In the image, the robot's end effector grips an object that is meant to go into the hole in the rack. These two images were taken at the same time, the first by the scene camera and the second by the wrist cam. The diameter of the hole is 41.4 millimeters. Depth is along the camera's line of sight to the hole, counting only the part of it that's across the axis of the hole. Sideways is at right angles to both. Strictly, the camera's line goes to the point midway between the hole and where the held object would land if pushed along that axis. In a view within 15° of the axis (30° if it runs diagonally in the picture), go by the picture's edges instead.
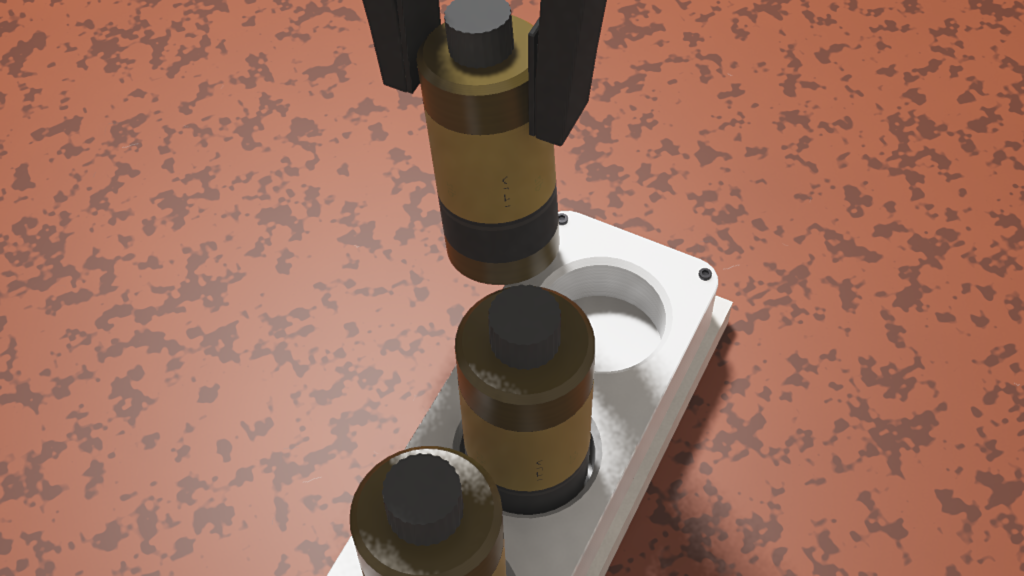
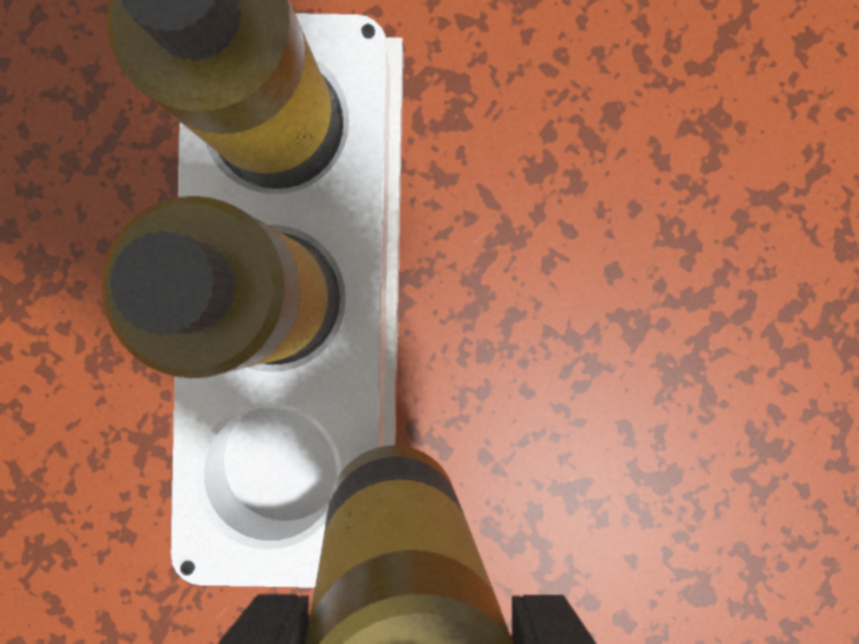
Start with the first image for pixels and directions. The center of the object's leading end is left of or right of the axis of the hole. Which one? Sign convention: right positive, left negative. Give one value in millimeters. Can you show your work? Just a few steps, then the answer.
Leading end at (503, 246), hole at (602, 313)
Gap along the axis ≈ 5.8 mm
Pushed straight in, it lands at (504, 257)
Its miss has a component of 98.9 px left
Scale that way ≈ 3.06 px/mm
Offset = 98.9 / 3.06 = 32.3 mm
Final answer: -32.3
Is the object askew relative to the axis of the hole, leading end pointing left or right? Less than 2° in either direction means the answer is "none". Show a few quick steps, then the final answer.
Leading end at (503, 246)
50 mm back along its center line: (490, 132)
If it were straight, that would be at (499, 147)
The difference has a component of 9.5 px left
At about 3.34 px/mm, that's 9.5 / 3.34 = 2.8 mm
Its tail end leans asin(2.8 / 50) = 3° that way, so its leading end points right
Final answer: right
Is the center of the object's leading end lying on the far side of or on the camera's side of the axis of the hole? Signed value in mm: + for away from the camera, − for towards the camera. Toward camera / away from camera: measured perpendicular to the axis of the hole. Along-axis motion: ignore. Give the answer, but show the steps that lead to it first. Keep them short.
The first image: leading end at (503, 246), hole at (602, 313)
The second image: leading end at (392, 504), hole at (268, 476)
Let g be the gap along the axis, d the offset away from the first image's camera, and s the offset to the right in the first image
s ≈ -32.4 mm
In the first image it looks 19.6 mm out along the axis: 0.55 g + 0.83 d + 0.06 s = 19.6
In the second image it looks 31.7 mm across the axis (down is positive): 0.94 d - 0.34 s = 31.7
Solving: g = 6.0 mm, d = 22.0 mm
Final answer: 22.0
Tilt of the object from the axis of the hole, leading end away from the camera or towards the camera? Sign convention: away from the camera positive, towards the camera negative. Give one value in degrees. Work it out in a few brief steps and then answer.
If it were straight, the object would be seen about 36° from end-on
It's seen about 44° from end-on
Its tail end leans 44 - 36 = 8° away from the camera, so its leading end points towards the camera
Final answer: -8
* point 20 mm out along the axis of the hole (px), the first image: (604, 277)
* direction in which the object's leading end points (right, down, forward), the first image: [0.07, 0.67, 0.74]
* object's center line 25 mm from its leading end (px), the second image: (396, 544)
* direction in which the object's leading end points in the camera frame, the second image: [-0.10, -0.09, 0.99]
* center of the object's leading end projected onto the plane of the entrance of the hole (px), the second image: (393, 498)
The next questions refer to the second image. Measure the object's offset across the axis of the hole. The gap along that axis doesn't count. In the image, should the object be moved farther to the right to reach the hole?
No
